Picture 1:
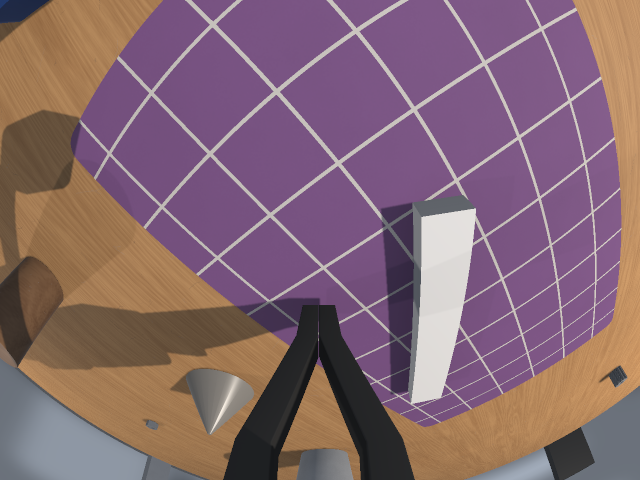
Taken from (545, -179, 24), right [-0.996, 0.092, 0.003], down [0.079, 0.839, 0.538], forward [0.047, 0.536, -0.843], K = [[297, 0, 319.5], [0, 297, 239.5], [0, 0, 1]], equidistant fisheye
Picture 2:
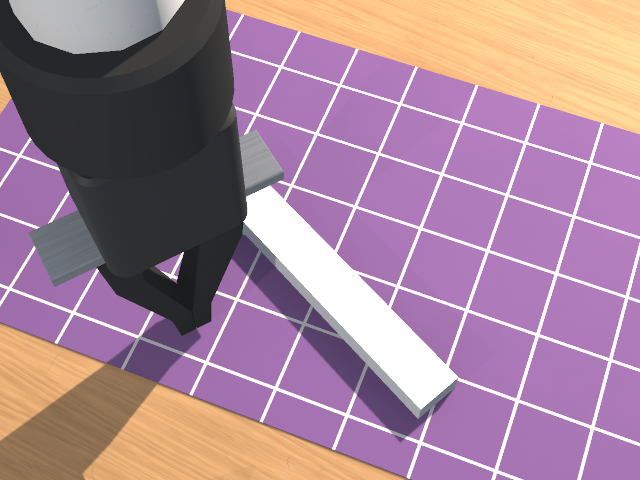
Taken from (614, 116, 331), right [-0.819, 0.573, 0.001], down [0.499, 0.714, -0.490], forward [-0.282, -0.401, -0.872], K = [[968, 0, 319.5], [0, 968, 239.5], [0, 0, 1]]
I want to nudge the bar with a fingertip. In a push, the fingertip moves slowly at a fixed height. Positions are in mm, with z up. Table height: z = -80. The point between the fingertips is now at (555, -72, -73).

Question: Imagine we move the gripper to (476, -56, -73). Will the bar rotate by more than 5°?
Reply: Yes

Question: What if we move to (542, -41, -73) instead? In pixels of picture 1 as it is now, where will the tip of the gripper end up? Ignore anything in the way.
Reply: (346, 352)

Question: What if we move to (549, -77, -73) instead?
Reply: (330, 309)
